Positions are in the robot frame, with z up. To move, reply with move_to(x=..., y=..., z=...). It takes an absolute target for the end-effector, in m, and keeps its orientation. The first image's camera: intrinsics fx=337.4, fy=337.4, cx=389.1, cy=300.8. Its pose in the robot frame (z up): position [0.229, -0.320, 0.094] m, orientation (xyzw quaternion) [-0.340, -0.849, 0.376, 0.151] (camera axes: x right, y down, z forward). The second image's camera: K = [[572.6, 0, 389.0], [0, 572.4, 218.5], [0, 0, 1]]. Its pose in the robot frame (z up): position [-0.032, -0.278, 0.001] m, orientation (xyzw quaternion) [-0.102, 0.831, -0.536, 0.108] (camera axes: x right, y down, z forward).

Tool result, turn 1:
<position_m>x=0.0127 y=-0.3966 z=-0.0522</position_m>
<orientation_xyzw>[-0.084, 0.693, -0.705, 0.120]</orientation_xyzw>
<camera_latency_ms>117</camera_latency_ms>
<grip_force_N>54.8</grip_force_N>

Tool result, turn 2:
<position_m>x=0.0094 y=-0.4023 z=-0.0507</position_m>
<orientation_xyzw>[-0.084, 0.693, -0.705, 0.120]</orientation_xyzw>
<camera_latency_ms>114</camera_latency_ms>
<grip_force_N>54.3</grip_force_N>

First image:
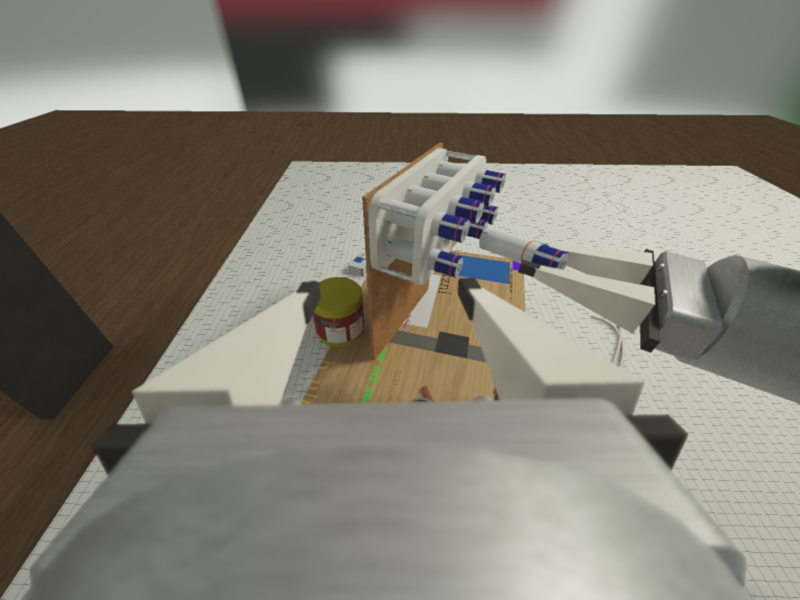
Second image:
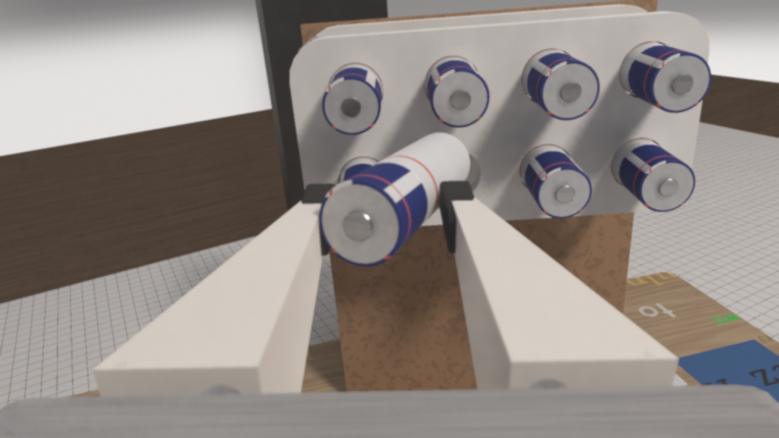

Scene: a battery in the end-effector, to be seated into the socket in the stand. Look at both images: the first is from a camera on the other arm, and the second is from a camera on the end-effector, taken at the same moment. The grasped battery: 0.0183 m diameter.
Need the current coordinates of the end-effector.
x=0.0094 y=-0.4023 z=-0.0507
